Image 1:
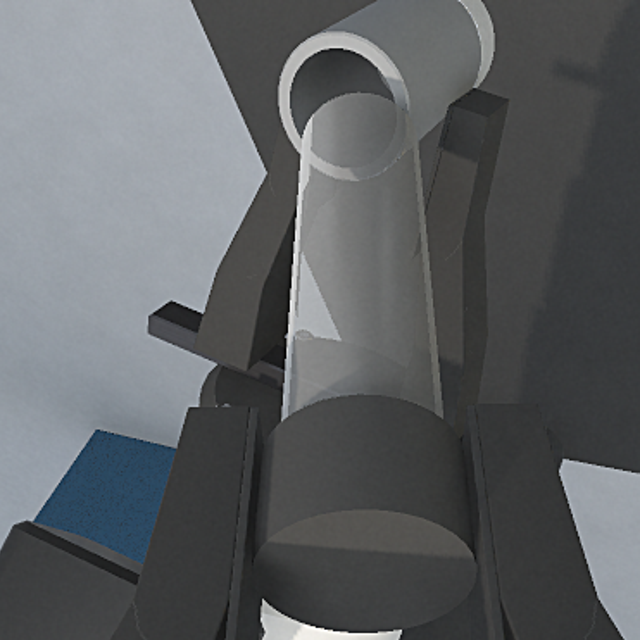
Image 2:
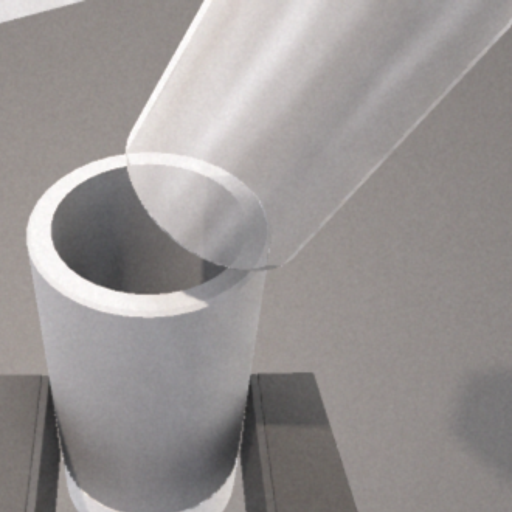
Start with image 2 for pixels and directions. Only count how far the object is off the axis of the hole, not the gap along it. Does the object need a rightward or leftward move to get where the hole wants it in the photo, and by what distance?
Leftward, 6.0 mm

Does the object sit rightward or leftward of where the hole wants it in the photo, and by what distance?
Rightward, 6.0 mm

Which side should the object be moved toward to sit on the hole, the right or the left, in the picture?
left

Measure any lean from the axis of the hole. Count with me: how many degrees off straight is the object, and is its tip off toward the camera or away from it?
5 degrees, away from the camera.

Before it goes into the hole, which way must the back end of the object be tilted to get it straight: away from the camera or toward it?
The back end must be tilted 5° away from the camera.

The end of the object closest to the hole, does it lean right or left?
It leans left.

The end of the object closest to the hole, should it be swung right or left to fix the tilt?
It should be swung right.

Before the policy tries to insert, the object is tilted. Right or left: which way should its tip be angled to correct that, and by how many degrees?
Right, 26 degrees

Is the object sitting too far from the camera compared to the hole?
No
